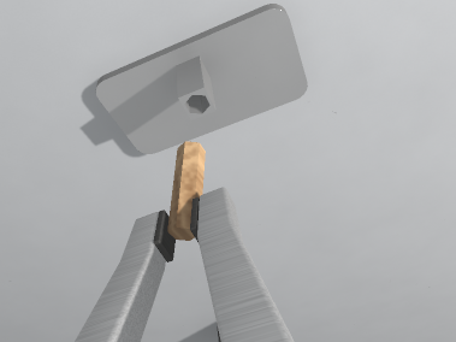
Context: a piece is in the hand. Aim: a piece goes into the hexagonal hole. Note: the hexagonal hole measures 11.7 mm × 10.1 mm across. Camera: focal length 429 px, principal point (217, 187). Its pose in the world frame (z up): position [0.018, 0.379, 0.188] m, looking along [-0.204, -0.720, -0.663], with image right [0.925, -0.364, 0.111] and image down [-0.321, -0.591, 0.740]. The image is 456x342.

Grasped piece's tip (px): (191, 149)
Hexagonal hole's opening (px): (197, 104)
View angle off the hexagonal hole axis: 37°
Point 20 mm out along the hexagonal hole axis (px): (201, 133)
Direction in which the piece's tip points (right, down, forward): [0.04, -0.81, 0.58]
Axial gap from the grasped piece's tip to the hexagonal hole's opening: 35 mm
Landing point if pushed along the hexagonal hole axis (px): (186, 95)
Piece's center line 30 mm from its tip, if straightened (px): (197, 208)

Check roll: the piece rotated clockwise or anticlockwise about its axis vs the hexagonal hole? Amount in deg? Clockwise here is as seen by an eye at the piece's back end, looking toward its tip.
Anticlockwise, 2°

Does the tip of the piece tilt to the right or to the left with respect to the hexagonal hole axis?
Right

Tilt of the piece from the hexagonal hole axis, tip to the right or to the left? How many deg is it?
Right, 9°

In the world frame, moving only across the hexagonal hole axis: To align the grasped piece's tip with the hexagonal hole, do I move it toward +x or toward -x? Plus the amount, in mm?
+x, 3 mm

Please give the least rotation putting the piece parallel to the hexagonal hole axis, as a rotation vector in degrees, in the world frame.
[-3, 10, 0]

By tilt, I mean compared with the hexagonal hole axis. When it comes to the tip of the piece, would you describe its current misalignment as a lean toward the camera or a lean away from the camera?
Toward

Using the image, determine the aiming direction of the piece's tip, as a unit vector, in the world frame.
[0.18, 0.05, -0.98]

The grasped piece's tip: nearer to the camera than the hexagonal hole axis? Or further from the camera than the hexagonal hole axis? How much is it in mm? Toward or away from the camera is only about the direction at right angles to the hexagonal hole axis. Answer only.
Nearer, 5 mm

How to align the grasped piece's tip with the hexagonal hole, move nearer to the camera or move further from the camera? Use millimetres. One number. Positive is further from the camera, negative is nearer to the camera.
+5

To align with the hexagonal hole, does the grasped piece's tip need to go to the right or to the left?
Right

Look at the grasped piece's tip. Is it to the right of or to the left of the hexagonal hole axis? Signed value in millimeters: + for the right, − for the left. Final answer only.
-5
